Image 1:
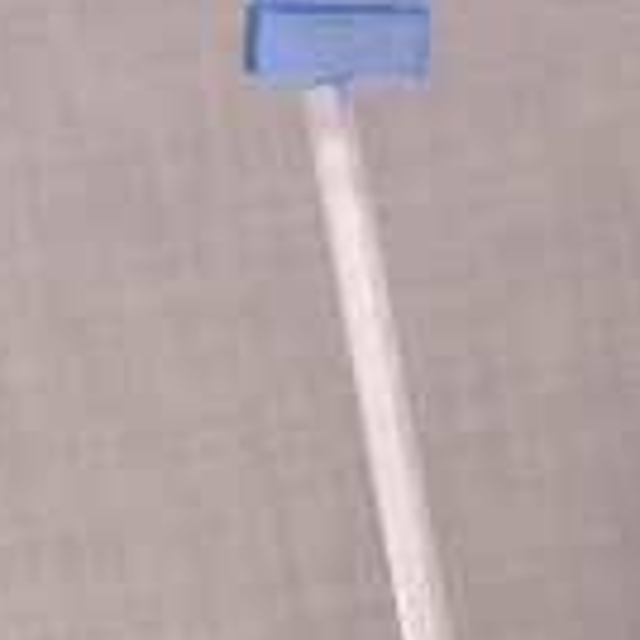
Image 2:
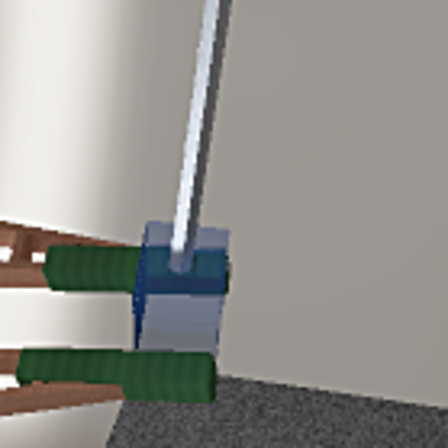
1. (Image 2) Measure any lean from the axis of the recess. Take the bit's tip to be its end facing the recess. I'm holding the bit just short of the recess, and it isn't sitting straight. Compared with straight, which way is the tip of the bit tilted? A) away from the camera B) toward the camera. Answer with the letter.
B

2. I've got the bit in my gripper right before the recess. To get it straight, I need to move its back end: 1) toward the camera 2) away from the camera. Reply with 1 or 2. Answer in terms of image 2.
1

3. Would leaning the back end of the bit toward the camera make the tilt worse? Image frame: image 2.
No

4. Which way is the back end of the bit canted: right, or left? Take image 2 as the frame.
It's canted right.

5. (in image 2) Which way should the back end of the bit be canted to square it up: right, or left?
It should be canted left.

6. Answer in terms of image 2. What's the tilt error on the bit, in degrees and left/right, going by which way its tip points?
4° left

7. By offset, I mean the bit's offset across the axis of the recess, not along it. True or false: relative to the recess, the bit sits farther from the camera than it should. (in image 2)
False
